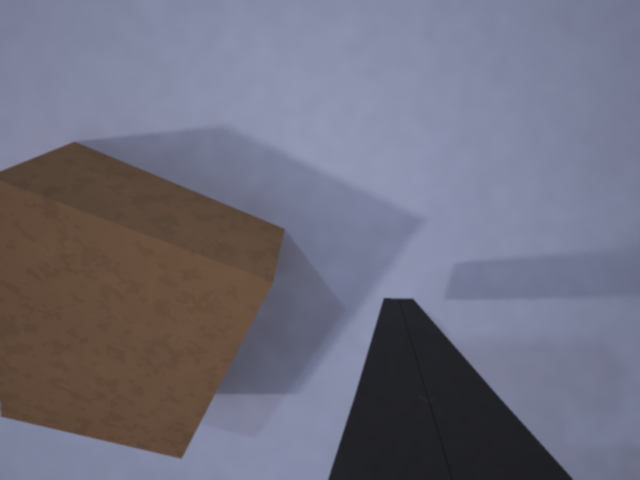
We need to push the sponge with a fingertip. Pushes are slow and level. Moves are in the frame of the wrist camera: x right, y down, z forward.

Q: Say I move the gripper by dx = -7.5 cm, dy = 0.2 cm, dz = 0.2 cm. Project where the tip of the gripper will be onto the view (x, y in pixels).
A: [162, 320]

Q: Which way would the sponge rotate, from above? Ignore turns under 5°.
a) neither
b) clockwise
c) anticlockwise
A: c
